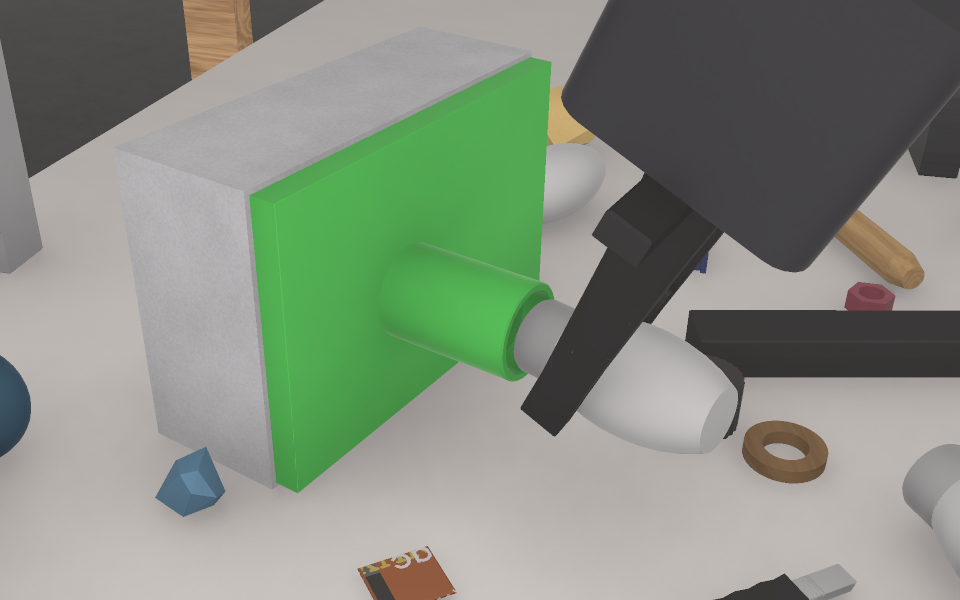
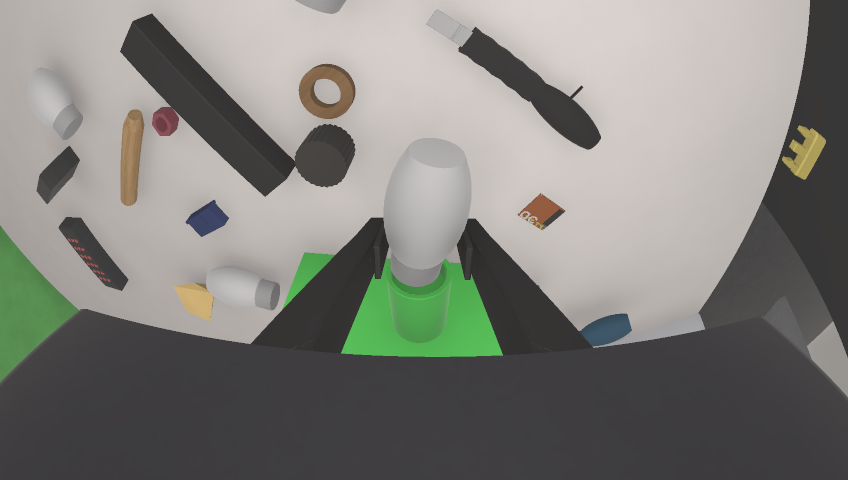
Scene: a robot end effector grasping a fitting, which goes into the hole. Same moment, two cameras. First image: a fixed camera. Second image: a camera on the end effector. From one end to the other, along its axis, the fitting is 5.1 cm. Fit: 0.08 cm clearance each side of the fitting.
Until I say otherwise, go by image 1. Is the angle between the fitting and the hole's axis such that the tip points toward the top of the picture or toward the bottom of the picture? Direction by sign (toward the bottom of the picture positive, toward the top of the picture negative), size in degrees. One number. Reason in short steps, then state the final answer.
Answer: Tip at [537, 334]
50 mm back along its center line: [714, 418]
If it were straight, that would be at [728, 402]
The difference has a component of 19.1 px toward the bottom of the picture
At about 4.48 px/mm, that's 19.1 / 4.48 = 4.3 mm
Its tail end leans asin(4.3 / 50) = 5° that way, so its tip points toward the top of the picture
So: -5
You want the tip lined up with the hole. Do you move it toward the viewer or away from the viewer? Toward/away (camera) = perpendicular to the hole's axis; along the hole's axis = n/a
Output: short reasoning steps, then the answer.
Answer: Image 1: tip at [537, 334], hole at [529, 332]
Image 2: tip at [415, 267], hole at [418, 271]
Let g be the gap along the axis, d the offset away from image 1's camera, and s the offset downward in image 1
s ≈ -0.2 mm
In image 1 it looks 1.9 mm out along the axis: 0.91 g + 0.41 d = 1.9
In image 2 it looks -1.5 mm across the axis (right is positive): -0.75 d + 0.66 s = -1.5
Solving: g = 1.3 mm, d = 1.8 mm
So: Toward
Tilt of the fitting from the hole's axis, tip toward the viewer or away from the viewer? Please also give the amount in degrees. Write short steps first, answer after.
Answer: Tip at [537, 334]
50 mm back along its center line: [714, 418]
If it were straight, that would be at [728, 402]
The difference has a component of 5.5 px toward the viewer
At about 1.1 px/mm, that's 5.5 / 1.1 = 5.0 mm
Its tail end leans asin(5.0 / 50) = 6° that way, so its tip points away from the viewer
So: 6° away
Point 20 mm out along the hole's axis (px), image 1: [602, 358]
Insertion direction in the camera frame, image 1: [-0.84, -0.29, 0.46]
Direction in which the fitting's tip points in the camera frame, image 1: [-0.76, -0.35, 0.54]
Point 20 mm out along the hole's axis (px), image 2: [418, 235]
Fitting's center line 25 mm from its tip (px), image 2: [424, 220]
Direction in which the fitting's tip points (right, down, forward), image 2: [-0.14, 0.68, 0.72]
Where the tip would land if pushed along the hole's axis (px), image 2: [415, 269]
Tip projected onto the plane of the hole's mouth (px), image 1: [532, 332]
